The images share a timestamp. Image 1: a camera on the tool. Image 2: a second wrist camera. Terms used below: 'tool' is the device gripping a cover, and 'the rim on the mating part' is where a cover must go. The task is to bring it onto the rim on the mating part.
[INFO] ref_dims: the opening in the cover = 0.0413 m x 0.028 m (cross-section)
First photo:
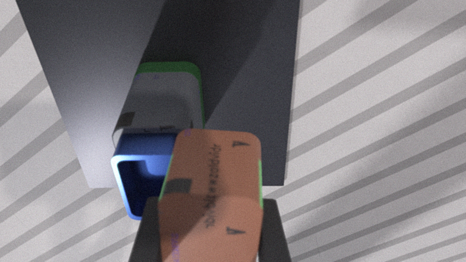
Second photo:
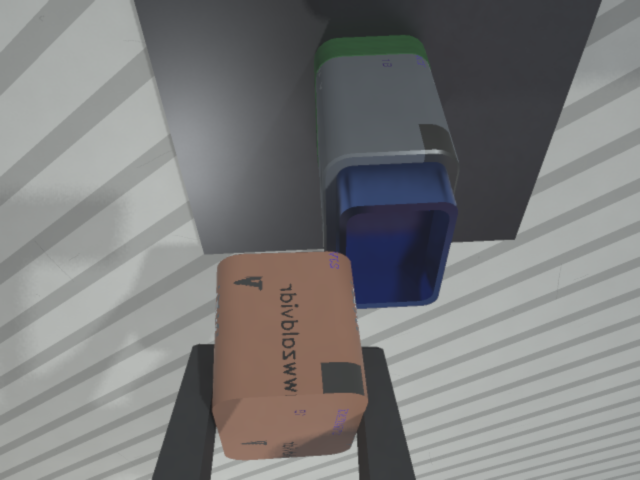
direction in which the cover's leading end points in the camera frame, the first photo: [0.04, -0.56, 0.83]
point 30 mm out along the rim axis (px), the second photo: (412,375)
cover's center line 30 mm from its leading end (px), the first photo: (209,240)
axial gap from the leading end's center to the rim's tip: 0.3 cm
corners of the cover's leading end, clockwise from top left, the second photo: (214,253), (353,249), (336,336), (228,341)
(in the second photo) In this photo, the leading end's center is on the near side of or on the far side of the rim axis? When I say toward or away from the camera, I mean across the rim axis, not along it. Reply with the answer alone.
far side
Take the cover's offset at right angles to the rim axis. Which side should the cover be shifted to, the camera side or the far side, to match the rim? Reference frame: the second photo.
The camera side, 9 mm.
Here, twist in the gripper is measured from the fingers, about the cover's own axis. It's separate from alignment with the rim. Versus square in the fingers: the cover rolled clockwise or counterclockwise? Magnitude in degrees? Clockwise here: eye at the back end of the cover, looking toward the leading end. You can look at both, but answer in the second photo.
0°
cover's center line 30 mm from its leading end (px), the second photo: (289,420)
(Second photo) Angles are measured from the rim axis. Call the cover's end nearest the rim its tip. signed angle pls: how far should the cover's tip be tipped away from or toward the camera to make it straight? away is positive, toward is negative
+6°
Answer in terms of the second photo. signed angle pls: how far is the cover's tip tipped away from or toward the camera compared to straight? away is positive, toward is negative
-6°
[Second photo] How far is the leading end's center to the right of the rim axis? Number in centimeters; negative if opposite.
-2.8
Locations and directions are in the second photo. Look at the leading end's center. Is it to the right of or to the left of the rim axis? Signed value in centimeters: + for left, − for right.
2.8
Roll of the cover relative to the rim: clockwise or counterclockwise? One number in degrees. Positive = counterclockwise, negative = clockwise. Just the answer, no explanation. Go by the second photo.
-4
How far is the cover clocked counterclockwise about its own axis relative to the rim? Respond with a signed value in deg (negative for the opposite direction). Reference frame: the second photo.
-4
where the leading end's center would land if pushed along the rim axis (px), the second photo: (283,292)
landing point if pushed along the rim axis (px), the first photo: (217,171)
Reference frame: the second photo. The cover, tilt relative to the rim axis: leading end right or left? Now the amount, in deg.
left, 1°
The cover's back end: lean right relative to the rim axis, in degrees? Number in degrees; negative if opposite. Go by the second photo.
1
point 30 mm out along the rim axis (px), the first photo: (137,257)
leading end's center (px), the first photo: (217,176)
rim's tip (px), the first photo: (152,190)
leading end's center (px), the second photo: (283,300)
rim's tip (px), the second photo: (393,261)
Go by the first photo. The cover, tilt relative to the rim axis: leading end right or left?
right
